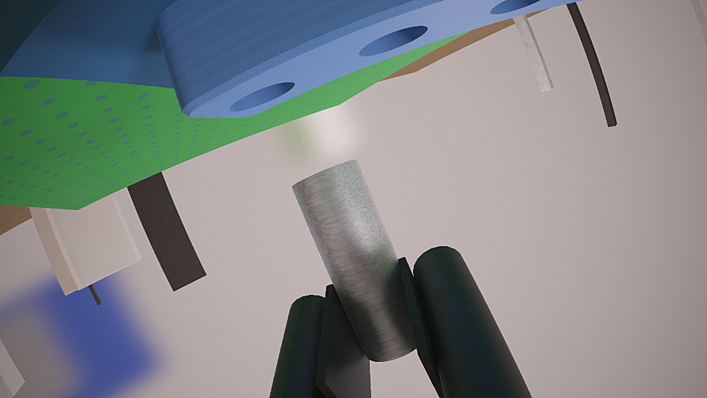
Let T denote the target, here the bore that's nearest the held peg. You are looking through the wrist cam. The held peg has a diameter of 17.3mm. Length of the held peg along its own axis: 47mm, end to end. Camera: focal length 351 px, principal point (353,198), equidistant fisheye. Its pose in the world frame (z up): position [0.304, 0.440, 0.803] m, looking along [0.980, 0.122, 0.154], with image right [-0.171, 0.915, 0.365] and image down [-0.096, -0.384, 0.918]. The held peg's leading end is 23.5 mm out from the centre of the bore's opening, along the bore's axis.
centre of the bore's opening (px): (262,97)
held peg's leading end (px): (324,173)
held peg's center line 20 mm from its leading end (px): (356,248)
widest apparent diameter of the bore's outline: 70 px
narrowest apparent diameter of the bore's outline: 15 px
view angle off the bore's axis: 78 deg
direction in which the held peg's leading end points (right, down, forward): [-0.39, -0.92, -0.02]
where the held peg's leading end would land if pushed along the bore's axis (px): (289,84)
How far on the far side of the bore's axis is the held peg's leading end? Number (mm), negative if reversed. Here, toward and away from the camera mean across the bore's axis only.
-1.5
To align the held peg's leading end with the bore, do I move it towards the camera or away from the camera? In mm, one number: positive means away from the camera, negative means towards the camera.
1.5
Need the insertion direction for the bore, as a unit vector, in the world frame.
[0.00, 0.00, -1.00]
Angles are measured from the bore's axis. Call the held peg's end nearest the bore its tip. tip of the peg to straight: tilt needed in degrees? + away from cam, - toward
-8°
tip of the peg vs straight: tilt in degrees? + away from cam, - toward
+8°
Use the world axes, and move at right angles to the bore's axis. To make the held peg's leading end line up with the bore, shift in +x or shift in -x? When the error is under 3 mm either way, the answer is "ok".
ok
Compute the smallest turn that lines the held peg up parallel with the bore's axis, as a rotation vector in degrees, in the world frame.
[0, 8, 0]
